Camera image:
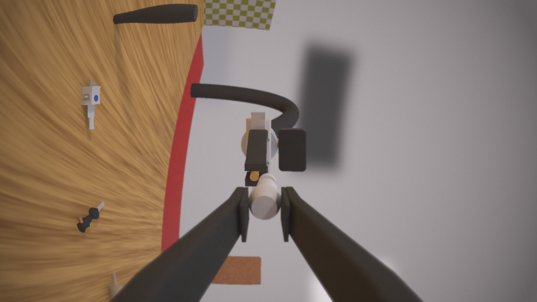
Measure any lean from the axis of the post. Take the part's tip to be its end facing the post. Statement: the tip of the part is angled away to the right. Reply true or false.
true
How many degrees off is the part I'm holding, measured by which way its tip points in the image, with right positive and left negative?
2.6°
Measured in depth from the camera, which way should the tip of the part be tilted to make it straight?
Toward the camera
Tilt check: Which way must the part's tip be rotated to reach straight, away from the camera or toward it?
The tip must be rotated 7.5° toward the camera.
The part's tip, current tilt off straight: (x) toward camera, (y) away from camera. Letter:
y
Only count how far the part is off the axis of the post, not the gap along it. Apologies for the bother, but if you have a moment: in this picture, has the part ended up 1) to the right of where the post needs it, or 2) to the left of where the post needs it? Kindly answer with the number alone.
1
